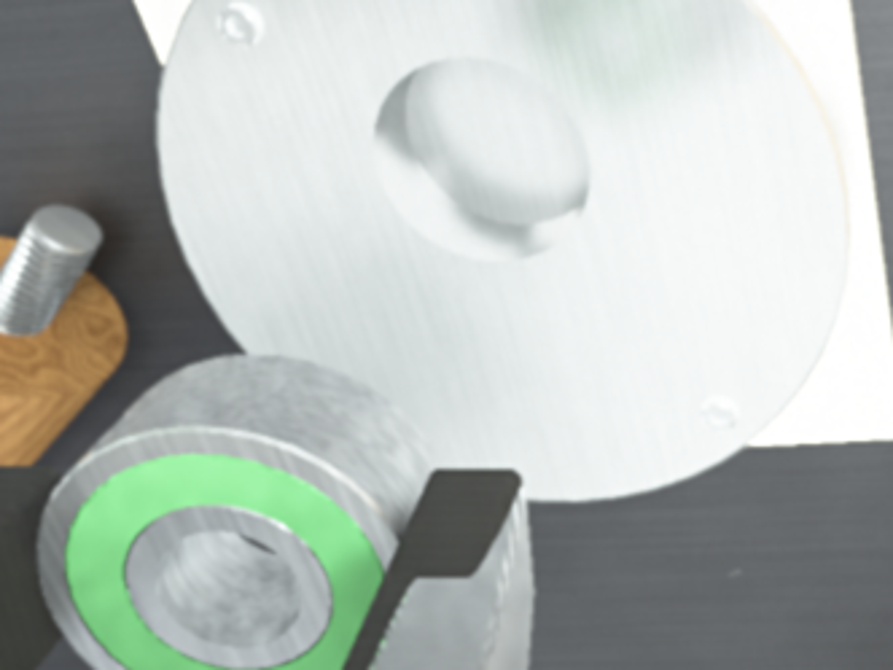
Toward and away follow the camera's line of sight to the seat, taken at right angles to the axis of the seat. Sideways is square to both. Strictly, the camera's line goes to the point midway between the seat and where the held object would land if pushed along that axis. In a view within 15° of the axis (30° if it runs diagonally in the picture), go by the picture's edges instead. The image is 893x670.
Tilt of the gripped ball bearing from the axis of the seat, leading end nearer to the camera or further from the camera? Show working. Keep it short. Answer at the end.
If it were straight, the gripped ball bearing would be seen about 50° from end-on
It's seen about 41° from end-on
Its back end leans 50 - 41 = 9° nearer to the camera, so its leading end points further from the camera
=> Further
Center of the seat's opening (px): (481, 164)
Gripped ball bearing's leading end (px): (283, 504)
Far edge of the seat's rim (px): (426, 237)
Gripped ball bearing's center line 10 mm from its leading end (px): (238, 575)
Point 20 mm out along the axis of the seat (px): (429, 229)
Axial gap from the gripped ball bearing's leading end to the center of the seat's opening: 66.3 mm
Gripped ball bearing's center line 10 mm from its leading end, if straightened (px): (227, 583)
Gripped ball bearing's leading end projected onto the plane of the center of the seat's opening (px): (506, 192)
